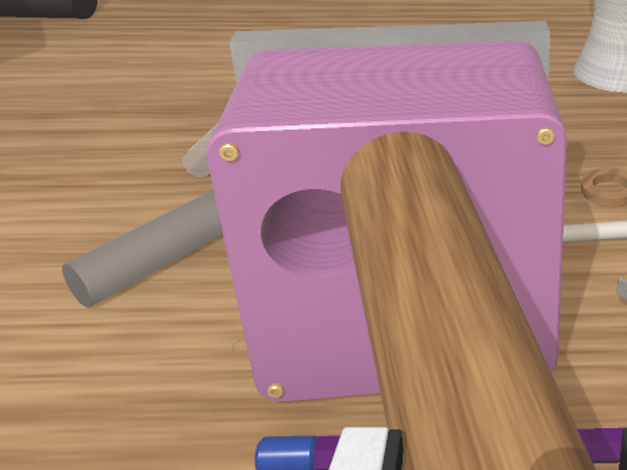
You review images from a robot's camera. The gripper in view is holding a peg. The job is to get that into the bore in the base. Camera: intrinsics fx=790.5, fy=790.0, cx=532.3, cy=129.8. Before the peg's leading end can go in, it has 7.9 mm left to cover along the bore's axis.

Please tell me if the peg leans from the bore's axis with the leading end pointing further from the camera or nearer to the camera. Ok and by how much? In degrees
Further, 2°

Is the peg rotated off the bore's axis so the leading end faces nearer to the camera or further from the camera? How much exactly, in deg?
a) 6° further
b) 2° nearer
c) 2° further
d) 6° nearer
c

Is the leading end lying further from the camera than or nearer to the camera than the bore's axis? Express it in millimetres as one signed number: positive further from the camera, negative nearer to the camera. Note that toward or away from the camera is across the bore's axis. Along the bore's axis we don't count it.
-23.4

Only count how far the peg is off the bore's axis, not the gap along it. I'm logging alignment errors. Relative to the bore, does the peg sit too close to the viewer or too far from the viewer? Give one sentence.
It sits too close to the viewer.

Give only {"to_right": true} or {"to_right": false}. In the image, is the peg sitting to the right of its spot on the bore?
{"to_right": true}

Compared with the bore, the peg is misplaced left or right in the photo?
Right
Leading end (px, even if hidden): [398, 179]
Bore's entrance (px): [316, 234]
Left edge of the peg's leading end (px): [348, 178]
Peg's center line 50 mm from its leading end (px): [443, 319]
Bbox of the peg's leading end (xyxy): [348, 135, 445, 220]
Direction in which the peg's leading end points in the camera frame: [-0.31, -0.45, 0.84]
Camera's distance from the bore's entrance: 20.6 cm
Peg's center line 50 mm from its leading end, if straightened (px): [392, 328]
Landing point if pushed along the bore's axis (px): [398, 161]
